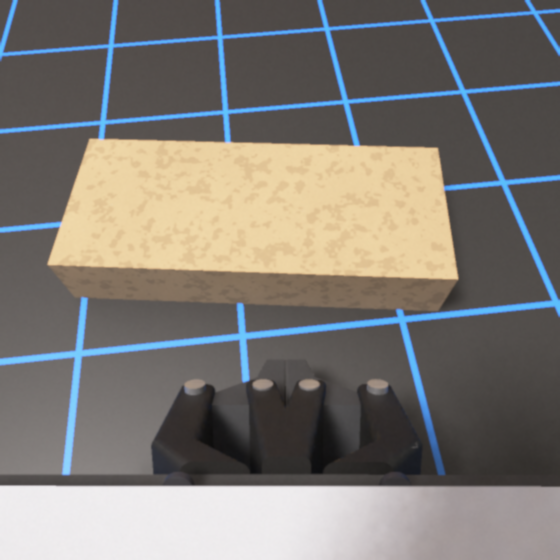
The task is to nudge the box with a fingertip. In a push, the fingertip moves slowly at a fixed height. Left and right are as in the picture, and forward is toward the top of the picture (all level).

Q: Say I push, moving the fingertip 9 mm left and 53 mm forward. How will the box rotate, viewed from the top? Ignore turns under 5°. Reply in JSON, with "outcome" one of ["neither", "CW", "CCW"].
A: {"outcome": "neither"}
